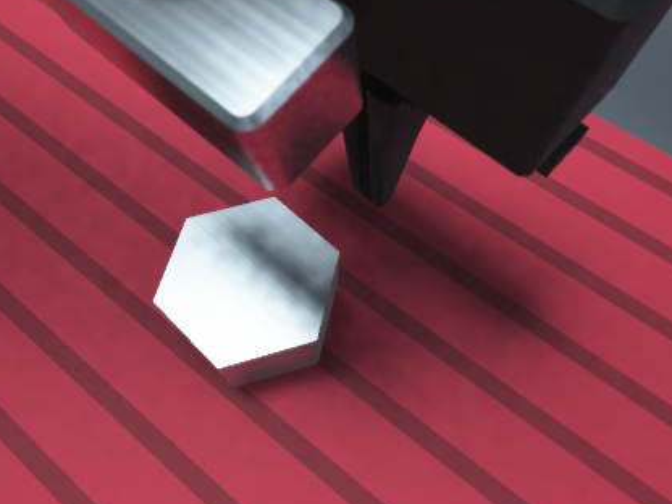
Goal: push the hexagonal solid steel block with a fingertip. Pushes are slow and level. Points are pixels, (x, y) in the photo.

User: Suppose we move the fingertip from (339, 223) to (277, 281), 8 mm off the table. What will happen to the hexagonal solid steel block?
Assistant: It slides along with almost no turn.
